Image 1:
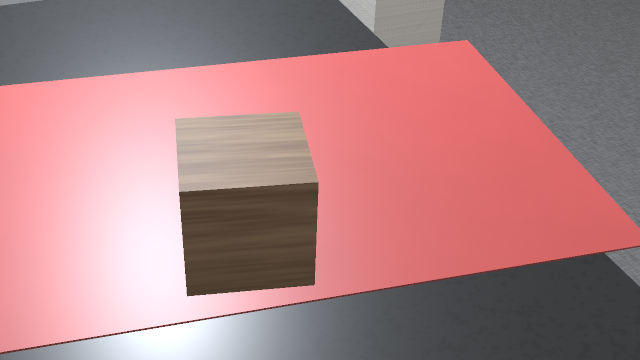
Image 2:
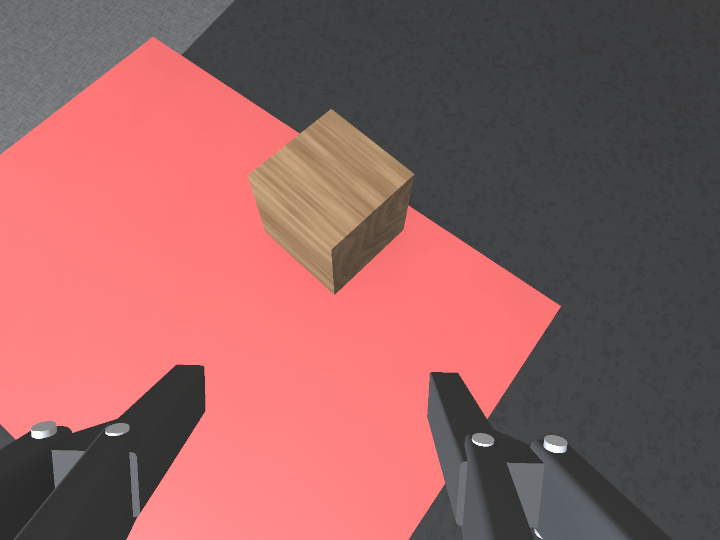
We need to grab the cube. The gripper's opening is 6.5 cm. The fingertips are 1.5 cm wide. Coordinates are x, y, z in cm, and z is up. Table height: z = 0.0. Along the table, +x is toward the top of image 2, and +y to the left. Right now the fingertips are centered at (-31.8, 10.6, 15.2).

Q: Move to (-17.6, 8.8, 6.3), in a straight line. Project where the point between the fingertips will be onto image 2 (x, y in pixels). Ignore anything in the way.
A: (366, 165)

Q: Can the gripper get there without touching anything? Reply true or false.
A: false

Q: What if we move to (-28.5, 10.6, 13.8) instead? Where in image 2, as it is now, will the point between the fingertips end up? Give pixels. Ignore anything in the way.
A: (322, 303)

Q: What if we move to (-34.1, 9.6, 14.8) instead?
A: (352, 479)

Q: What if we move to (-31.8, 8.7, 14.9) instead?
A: (381, 394)

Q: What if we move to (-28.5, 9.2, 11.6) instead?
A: (362, 324)
